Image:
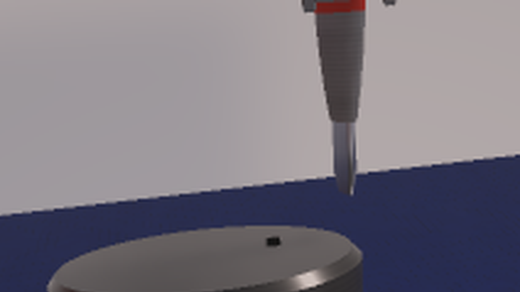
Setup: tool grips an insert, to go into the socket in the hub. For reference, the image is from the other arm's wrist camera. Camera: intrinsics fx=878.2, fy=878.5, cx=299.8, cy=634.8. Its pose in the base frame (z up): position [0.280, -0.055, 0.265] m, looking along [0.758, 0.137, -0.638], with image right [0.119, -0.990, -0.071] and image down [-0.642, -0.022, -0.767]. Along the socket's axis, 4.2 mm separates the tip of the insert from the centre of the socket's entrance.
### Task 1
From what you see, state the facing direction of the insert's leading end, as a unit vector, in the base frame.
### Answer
[-0.06, -0.01, -1.00]
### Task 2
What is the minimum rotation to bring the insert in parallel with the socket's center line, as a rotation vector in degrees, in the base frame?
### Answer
[-1, 1, 0]
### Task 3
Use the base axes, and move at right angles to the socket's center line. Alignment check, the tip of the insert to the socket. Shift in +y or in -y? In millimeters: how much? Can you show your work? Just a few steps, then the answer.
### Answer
Move right ≈ -8.7 mm, along [0.13, -0.99, 0.01]
Move away from the camera ≈ -1.4 mm, along [0.99, 0.13, -0.09]
y: -8.7 × -0.99 + -1.4 × 0.13 = 8.4 mm
Answer: +y, 8.4 mm
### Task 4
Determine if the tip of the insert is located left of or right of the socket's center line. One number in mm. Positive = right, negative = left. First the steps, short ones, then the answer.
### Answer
Leading end at (345, 192), socket at (272, 241)
Gap along the axis ≈ 4.2 mm
Pushed straight in, it lands at (347, 232)
Its miss has a component of 75.2 px right
Scale that way ≈ 8.7 px/mm
Offset = 75.2 / 8.7 = 8.6 mm
Answer: 8.6
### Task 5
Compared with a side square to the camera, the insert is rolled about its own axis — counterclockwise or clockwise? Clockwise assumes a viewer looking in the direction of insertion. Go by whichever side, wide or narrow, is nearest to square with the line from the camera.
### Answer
Counterclockwise
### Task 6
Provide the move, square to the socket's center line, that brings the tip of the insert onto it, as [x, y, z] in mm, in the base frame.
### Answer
[-2.5, 8.4, 0.1]
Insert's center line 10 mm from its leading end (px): (342, 88)
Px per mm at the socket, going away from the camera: 1.8
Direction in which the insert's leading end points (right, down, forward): [0.07, 0.80, 0.59]
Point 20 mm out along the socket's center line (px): (253, 30)
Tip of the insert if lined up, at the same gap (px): (269, 201)
